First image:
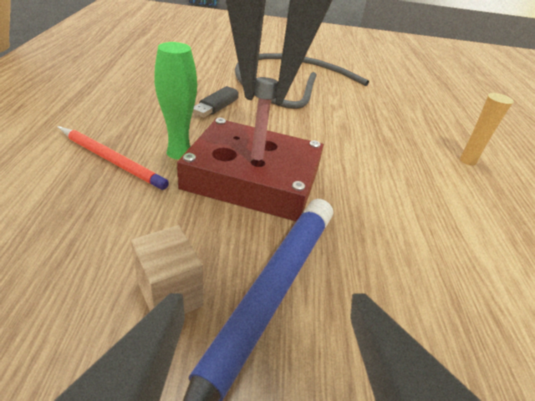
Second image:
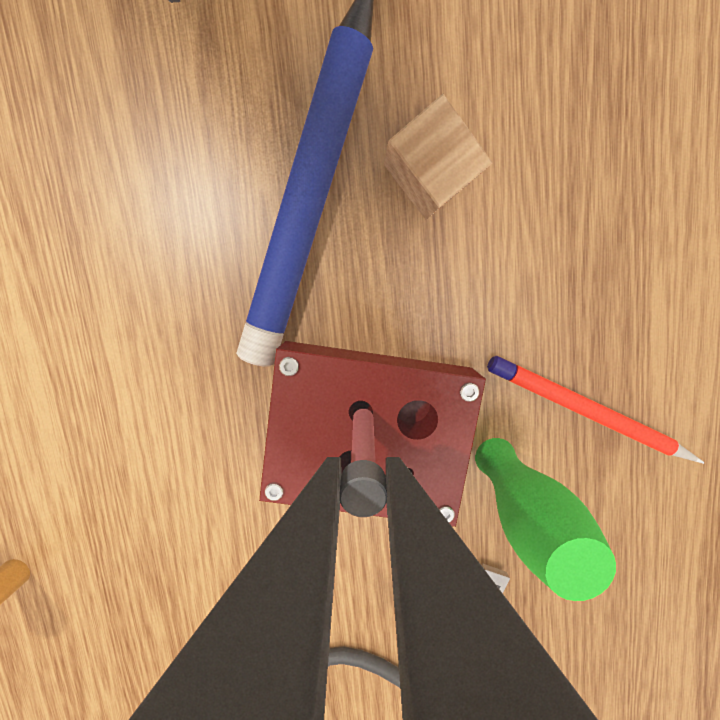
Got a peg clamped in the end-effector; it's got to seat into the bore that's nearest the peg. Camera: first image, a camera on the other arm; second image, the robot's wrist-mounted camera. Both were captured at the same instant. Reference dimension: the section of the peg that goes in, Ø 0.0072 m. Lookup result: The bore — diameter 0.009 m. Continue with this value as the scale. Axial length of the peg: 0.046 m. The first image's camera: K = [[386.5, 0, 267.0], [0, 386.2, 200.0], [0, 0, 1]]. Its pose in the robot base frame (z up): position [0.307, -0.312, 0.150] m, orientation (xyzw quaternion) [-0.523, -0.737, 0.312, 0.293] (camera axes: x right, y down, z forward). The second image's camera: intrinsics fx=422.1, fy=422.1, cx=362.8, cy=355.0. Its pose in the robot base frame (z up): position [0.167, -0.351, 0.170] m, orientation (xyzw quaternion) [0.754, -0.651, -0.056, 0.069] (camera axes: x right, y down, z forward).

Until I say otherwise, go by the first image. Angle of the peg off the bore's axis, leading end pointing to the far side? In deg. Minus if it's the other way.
-8

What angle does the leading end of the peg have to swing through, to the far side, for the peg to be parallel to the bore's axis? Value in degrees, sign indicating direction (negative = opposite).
8

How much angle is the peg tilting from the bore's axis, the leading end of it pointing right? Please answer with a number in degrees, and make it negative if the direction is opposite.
-1

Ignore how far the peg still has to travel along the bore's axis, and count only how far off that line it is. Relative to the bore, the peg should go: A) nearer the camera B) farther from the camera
A

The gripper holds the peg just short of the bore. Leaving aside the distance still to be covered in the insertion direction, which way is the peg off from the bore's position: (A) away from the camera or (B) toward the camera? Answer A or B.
A
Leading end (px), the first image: [257, 158]
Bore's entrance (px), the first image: [257, 162]
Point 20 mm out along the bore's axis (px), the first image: [261, 133]
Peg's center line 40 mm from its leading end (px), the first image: [265, 91]
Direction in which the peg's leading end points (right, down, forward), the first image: [-0.13, 0.85, 0.51]
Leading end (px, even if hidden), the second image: [363, 417]
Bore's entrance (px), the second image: [360, 412]
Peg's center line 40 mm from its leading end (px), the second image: [363, 484]
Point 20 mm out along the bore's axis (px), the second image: [360, 431]
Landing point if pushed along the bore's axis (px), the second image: [363, 414]
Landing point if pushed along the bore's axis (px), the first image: [256, 161]
